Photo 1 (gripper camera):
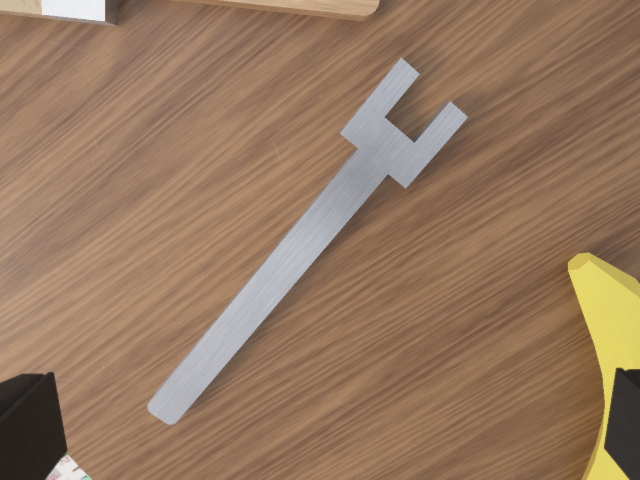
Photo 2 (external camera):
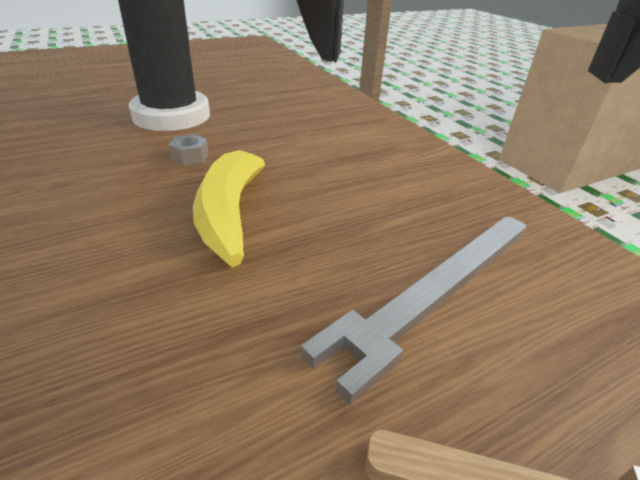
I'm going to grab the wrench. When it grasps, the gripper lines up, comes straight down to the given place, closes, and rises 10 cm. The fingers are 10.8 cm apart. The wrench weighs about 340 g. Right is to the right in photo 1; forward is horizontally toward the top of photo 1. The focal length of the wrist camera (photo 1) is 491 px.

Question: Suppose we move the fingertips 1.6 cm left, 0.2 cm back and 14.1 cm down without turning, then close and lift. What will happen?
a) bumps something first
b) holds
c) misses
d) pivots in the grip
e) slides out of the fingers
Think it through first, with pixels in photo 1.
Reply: Open fingertips: [182, 240] and [408, 237]
Their height above the table: 0.4 cm
Way in: clear.
The fingers overlap it by 0.6 cm from their tips.
Width at the pads: 3.6 cm
Once gripped, the pads press on it head-on.
Weight: about 340 g
Center of mass: [296, 250], 0.7 cm horizontally from the middle of where it's gripped
The pads can hold that.
Answer: b
